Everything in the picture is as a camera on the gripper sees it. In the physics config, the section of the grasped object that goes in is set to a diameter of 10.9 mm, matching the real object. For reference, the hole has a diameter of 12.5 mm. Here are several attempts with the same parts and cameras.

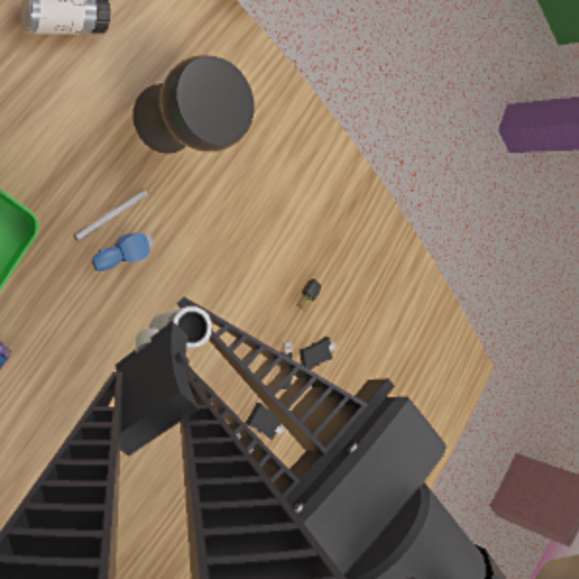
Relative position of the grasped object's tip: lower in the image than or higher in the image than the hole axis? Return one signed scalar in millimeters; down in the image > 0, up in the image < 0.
4.9
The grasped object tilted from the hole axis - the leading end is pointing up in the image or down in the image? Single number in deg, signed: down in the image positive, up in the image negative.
-31

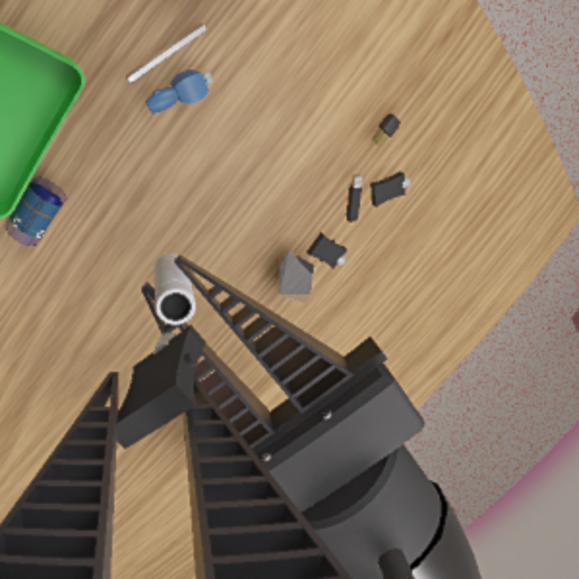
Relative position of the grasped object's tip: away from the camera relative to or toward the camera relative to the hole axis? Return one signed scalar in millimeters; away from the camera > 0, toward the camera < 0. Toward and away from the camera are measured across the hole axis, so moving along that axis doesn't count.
6.6
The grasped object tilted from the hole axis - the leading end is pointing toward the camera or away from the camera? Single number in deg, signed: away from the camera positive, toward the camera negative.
4

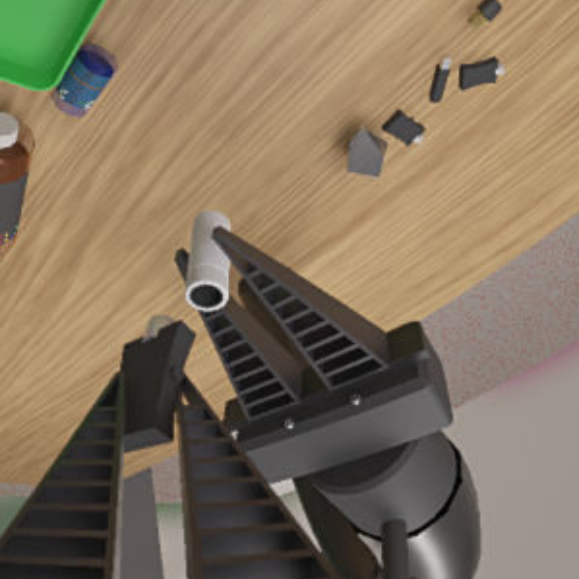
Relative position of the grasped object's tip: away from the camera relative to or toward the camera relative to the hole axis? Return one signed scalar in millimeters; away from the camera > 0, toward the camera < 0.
5.5
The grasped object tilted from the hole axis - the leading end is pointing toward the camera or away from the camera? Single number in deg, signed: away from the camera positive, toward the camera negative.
-1

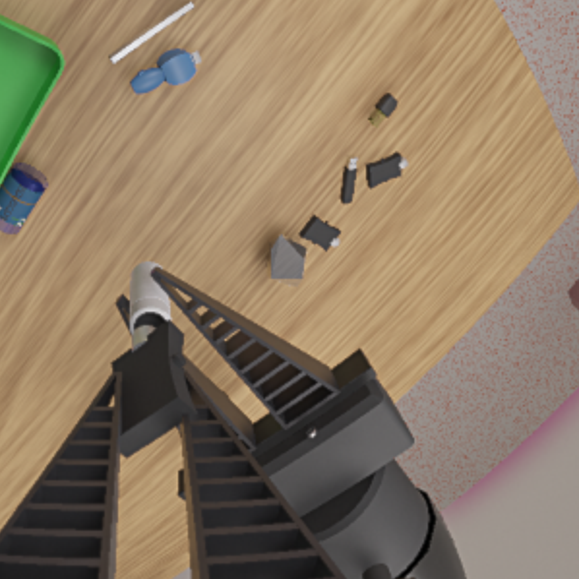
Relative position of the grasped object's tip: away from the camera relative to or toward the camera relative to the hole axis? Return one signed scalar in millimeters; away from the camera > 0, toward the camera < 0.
2.5
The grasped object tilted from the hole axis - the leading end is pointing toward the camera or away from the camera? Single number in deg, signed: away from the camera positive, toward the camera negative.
-2

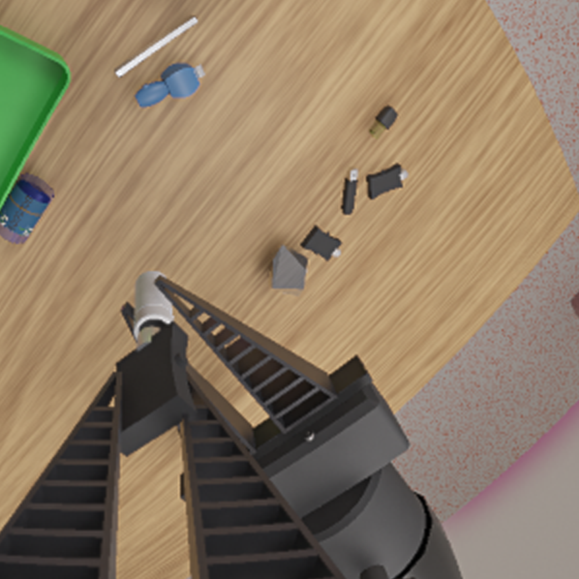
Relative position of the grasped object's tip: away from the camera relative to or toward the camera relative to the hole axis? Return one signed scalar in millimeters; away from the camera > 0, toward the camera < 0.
-3.2
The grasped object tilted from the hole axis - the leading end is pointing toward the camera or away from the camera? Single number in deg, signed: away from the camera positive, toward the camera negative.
-1

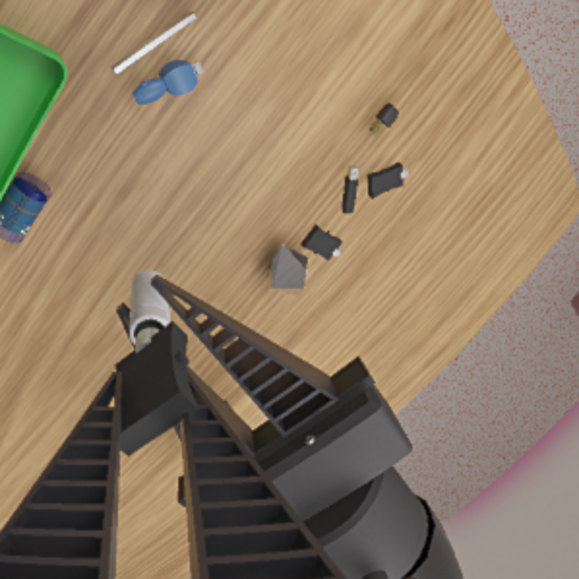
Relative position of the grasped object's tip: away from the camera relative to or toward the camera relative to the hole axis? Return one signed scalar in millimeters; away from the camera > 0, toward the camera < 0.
0.0
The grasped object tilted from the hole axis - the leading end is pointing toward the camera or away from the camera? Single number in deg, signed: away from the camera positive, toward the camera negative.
0

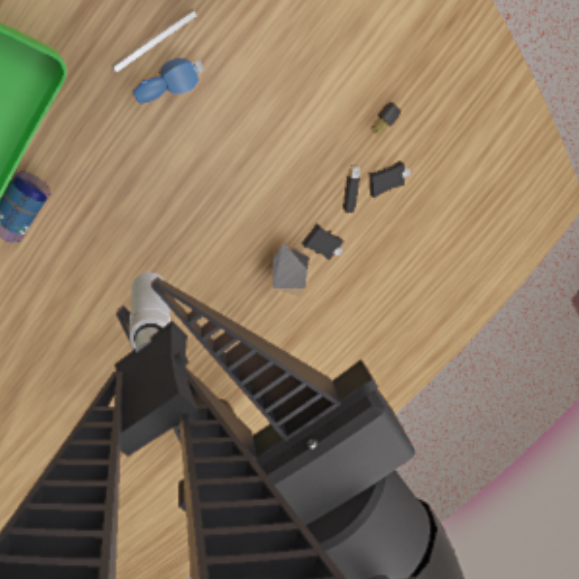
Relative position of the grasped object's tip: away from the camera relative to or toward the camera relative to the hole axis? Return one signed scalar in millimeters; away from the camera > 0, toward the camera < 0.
0.0
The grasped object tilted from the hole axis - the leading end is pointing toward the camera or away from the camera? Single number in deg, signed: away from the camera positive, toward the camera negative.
0

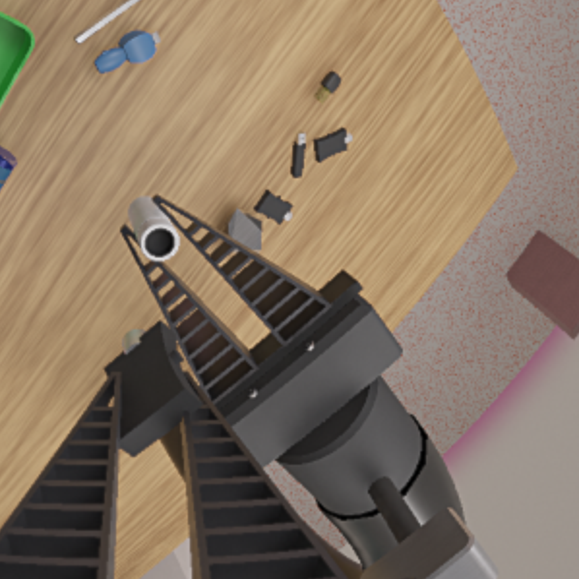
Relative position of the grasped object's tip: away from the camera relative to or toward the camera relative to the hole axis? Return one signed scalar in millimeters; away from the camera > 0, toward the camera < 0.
22.0
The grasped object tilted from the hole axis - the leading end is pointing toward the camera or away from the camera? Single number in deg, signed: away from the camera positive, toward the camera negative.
0
